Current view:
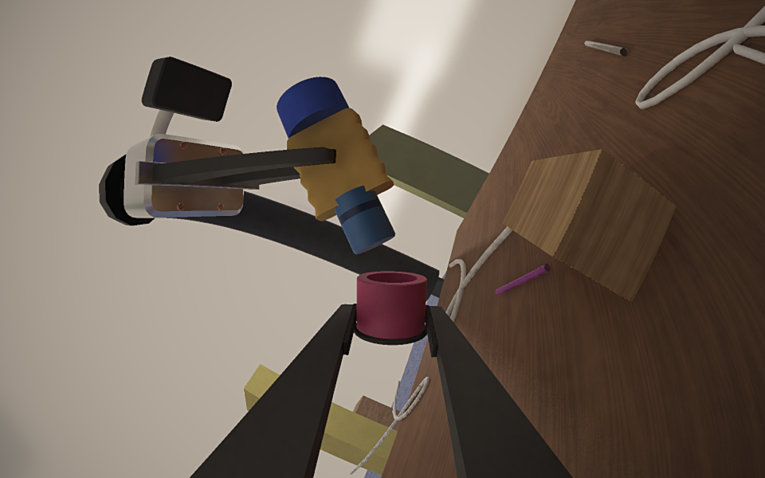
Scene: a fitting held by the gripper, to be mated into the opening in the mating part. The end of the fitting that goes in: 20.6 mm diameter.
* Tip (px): (375, 245)
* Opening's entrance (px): (392, 277)
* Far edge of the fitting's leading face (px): (377, 246)
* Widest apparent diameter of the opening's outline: 51 px
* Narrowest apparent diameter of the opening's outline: 10 px
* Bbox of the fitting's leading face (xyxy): [355, 235, 395, 254]
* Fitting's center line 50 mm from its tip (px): (331, 150)
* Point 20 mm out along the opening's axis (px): (393, 232)
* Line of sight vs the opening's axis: 78.7 degrees
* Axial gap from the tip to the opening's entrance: 14.0 mm
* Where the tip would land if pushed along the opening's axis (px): (375, 275)
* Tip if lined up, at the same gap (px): (392, 246)
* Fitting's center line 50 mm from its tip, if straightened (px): (377, 134)
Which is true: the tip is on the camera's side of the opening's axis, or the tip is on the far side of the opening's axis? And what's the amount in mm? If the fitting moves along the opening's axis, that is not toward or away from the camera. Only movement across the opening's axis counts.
Hard to tell from this view: probably between 1.0 mm to the far side and 11.0 mm to the far side. A closer look or another angle would help.
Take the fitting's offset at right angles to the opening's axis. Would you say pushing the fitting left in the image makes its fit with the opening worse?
Yes
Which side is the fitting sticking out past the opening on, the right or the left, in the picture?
left
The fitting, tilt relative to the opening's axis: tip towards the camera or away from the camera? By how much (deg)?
Towards, 10.8 degrees
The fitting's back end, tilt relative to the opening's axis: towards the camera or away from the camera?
Away
